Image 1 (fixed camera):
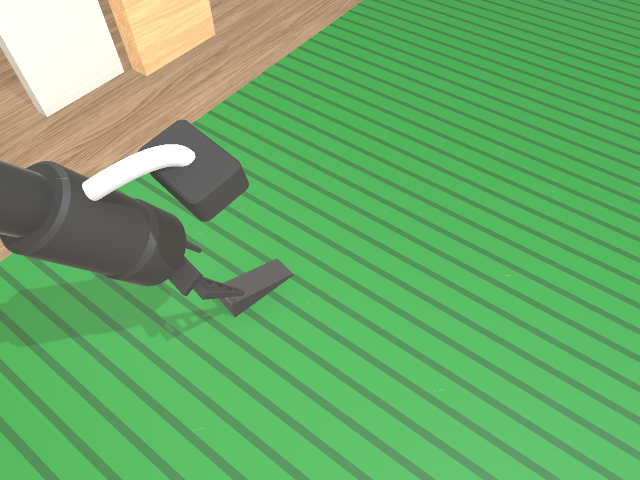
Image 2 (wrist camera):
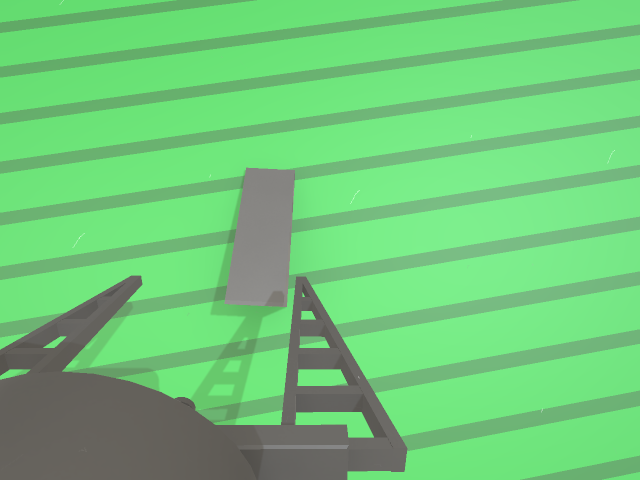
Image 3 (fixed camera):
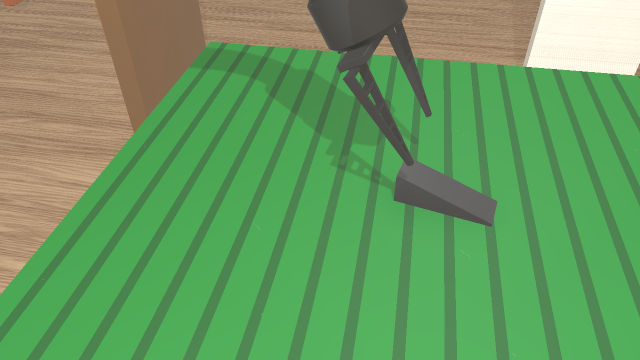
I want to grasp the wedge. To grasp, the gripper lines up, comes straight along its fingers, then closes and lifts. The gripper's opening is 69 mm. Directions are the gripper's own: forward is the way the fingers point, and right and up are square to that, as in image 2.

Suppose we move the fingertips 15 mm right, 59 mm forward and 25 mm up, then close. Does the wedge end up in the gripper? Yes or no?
No
